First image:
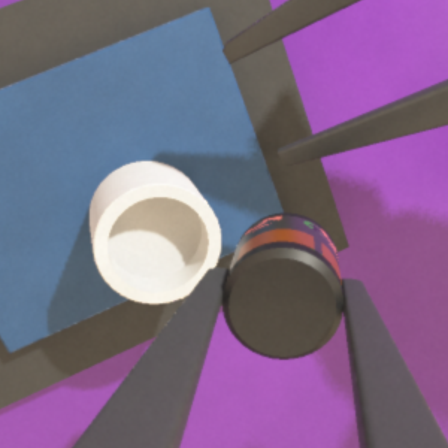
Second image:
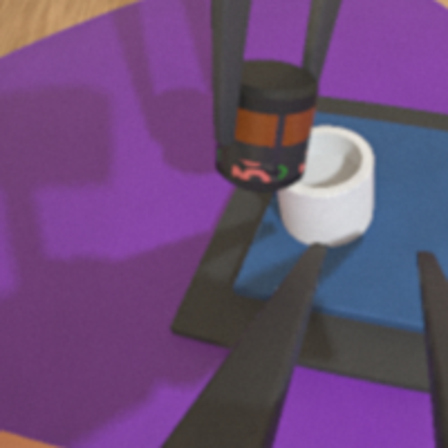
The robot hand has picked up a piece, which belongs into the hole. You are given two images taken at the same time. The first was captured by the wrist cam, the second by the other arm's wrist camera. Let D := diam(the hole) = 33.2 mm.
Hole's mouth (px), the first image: (159, 245)
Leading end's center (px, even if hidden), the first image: (286, 260)
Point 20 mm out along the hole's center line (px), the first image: (168, 267)
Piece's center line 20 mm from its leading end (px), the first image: (284, 284)
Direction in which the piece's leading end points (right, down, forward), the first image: [0.05, -0.32, 0.95]
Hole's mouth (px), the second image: (322, 159)
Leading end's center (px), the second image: (259, 170)
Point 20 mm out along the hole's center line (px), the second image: (320, 122)
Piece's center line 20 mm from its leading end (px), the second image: (265, 118)
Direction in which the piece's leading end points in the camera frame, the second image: [-0.19, 0.80, 0.57]
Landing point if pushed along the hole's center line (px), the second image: (268, 215)
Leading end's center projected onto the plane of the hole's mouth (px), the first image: (264, 235)

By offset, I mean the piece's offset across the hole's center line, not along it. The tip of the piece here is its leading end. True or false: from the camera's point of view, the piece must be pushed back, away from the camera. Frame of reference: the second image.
True

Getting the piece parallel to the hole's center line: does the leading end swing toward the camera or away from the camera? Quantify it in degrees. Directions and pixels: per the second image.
Away, 14°

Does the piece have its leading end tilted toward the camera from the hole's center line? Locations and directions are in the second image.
Yes

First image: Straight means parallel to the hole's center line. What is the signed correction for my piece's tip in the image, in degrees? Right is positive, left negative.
-20°
